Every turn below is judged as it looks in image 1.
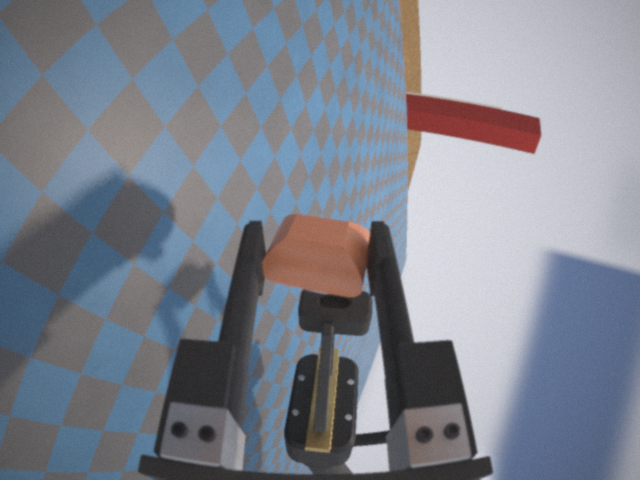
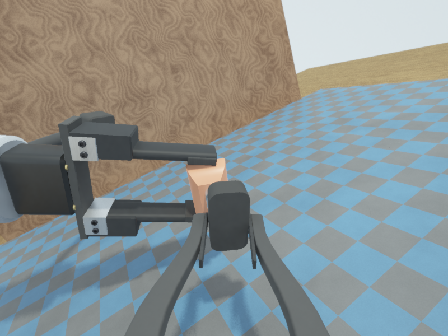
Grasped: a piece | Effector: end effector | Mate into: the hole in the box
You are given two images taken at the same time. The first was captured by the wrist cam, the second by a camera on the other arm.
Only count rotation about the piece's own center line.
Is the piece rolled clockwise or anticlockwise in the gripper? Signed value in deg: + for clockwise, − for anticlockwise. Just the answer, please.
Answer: 13
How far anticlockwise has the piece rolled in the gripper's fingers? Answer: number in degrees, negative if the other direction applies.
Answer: -13
